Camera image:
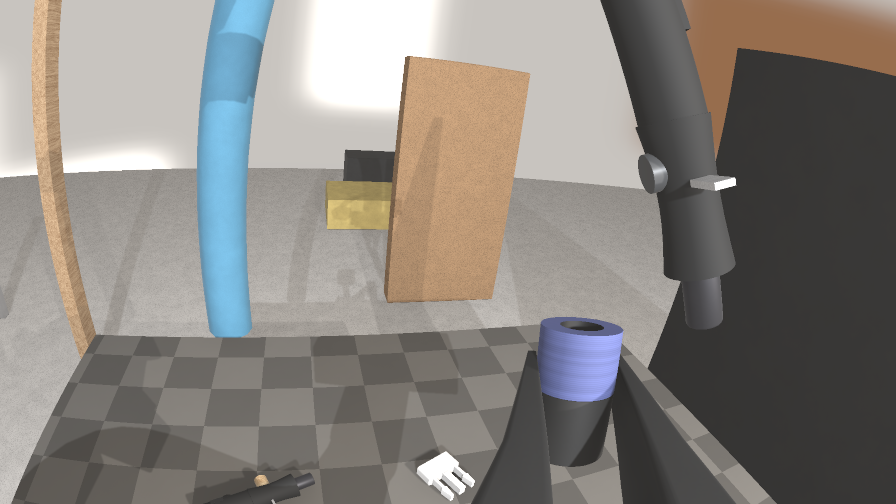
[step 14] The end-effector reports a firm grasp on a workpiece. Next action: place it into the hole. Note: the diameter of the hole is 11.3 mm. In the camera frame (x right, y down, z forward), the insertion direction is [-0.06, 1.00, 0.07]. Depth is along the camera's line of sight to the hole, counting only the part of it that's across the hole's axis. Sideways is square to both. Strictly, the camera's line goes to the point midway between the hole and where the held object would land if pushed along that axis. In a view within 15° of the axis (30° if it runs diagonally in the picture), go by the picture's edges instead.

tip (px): (704, 321)
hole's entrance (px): (582, 325)
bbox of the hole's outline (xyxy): [560, 320, 604, 331]
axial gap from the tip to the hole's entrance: 0.27 cm
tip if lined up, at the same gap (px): (583, 315)
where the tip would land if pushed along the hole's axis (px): (703, 331)
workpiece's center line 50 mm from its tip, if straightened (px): (716, 132)
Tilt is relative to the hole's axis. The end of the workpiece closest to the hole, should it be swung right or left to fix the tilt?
It should be swung left.
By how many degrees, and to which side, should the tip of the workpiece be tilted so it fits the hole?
14° to the left
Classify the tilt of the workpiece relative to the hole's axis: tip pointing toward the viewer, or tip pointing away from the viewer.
away
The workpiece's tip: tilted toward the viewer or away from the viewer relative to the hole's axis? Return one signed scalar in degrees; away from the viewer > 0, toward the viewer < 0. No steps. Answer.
15
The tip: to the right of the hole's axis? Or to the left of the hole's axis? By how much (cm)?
right, 3.22 cm
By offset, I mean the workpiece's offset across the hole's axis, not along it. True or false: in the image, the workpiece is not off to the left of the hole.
True
